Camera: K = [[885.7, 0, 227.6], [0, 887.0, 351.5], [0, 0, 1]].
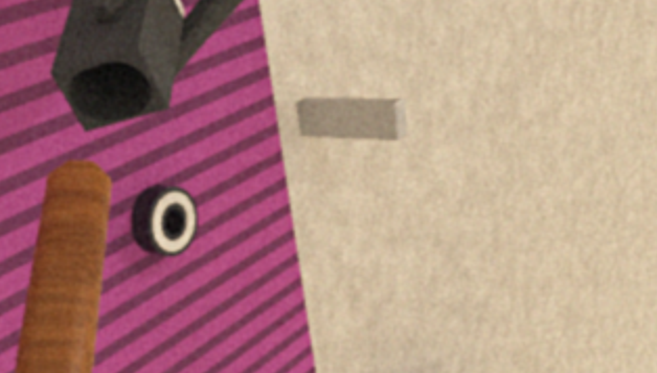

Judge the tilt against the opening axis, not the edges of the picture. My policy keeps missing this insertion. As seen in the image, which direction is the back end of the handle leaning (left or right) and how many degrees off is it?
Right, 4 degrees

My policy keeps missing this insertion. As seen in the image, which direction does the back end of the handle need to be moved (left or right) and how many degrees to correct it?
Left, 4 degrees

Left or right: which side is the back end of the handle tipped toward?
Right

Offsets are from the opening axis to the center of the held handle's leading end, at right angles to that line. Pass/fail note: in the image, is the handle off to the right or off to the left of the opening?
Off to the left

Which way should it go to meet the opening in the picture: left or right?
Right

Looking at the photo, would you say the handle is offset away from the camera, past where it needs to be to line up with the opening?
No

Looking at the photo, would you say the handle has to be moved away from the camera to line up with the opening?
Yes

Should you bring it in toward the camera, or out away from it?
Out away from it

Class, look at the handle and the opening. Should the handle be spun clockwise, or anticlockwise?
anticlockwise
